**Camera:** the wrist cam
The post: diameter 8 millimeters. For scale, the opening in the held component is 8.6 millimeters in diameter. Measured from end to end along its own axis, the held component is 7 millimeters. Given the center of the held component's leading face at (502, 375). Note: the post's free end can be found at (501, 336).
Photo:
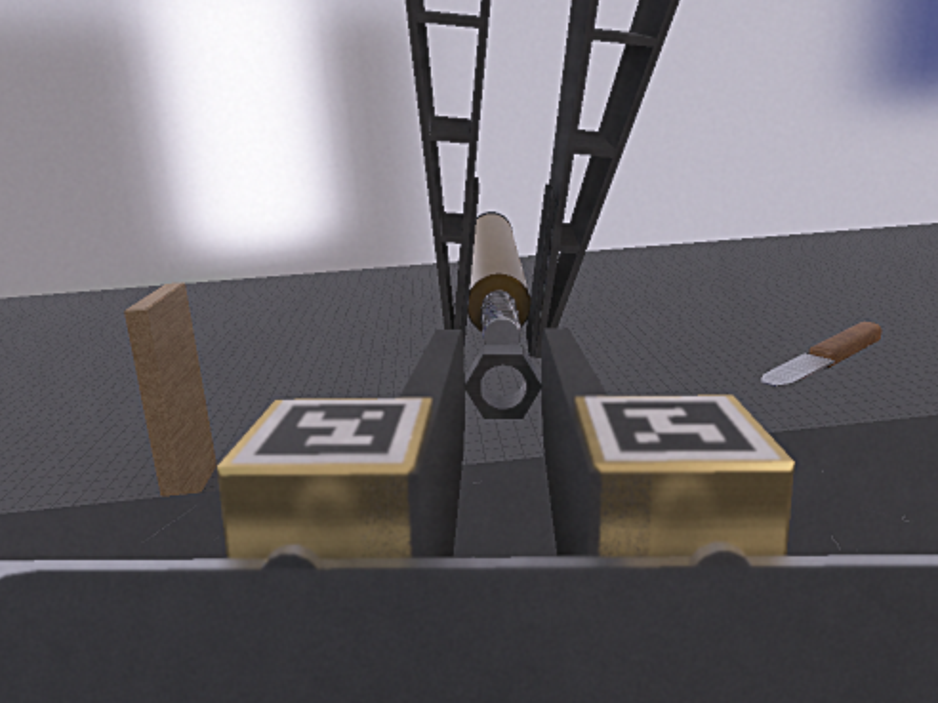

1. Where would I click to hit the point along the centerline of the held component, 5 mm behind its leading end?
(503, 383)

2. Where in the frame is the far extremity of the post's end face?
(503, 354)

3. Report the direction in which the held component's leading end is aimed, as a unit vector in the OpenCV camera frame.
[0.01, -0.21, 0.98]

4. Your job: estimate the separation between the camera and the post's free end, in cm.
13.9 cm

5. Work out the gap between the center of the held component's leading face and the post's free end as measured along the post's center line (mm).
4 mm

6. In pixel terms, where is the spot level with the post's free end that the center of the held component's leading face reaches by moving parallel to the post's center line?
(502, 367)

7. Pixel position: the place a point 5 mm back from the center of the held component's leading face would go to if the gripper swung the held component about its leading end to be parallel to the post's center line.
(503, 385)

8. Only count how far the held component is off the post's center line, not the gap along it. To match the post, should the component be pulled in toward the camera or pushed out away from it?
Pulled in

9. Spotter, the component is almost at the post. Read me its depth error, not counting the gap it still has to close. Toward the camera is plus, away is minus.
-7 mm

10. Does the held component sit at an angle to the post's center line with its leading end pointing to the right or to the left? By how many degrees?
right, 2°
